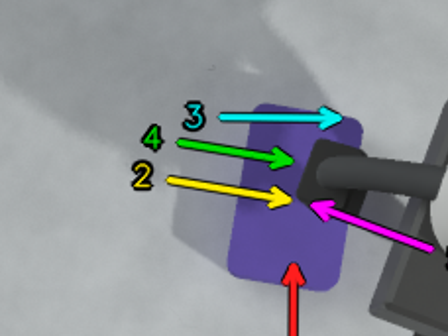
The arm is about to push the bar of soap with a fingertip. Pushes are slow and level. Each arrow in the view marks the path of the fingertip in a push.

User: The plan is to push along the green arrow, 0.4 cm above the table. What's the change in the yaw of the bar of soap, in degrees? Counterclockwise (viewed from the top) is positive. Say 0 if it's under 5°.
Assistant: -28
